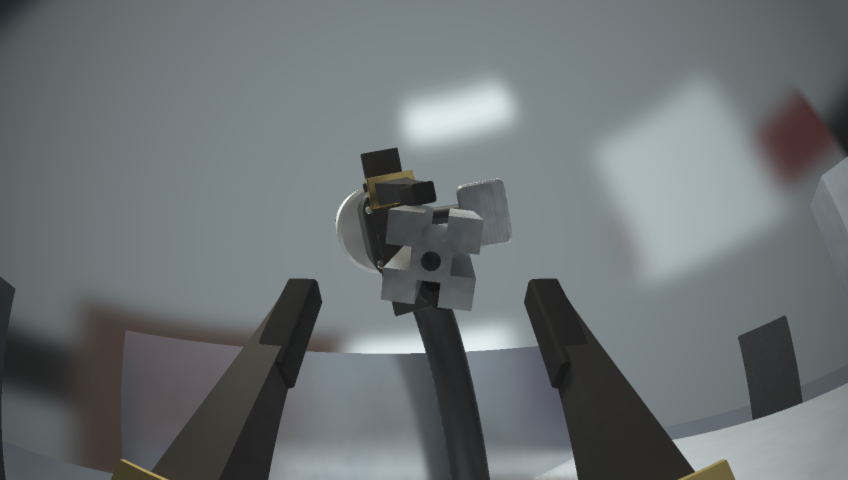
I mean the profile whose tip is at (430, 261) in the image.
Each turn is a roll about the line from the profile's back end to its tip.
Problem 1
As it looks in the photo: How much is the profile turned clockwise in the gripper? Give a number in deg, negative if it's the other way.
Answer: 17.1

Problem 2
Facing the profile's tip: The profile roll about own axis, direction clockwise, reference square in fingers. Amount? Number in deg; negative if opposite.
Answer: 17.1

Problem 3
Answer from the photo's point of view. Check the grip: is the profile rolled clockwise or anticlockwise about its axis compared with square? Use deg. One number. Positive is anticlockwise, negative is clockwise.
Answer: -17.1

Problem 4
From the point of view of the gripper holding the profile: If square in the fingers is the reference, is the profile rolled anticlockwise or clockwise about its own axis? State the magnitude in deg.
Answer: Anticlockwise, 17.1 degrees
